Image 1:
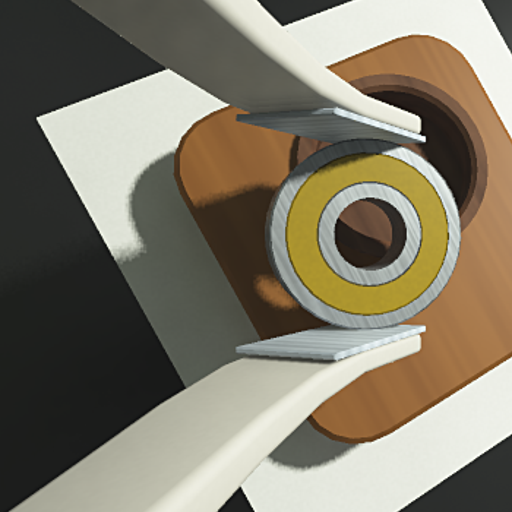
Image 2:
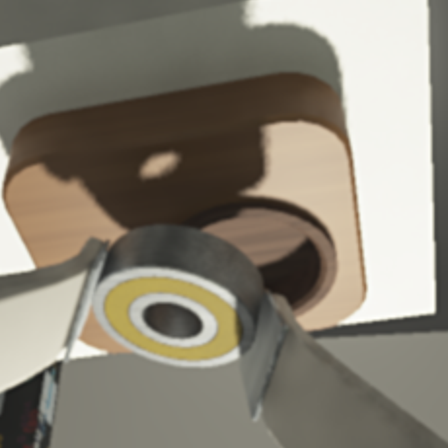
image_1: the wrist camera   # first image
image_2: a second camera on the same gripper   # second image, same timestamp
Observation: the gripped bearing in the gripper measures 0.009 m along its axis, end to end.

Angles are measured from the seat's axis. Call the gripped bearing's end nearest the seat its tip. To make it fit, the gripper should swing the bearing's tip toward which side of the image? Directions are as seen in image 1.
Right
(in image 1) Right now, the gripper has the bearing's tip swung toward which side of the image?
Left
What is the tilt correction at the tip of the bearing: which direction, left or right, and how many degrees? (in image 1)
Right, 7°
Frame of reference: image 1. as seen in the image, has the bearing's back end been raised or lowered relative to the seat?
it's been lowered.
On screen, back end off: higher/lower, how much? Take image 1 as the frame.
Lower, 9°
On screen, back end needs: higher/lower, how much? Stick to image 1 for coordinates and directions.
Higher, 9°
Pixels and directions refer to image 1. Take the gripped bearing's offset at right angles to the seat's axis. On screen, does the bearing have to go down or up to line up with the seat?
Up
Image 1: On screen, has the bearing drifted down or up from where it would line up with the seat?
Down
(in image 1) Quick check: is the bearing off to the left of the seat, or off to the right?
It's off to the left.
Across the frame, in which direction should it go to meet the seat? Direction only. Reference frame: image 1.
right
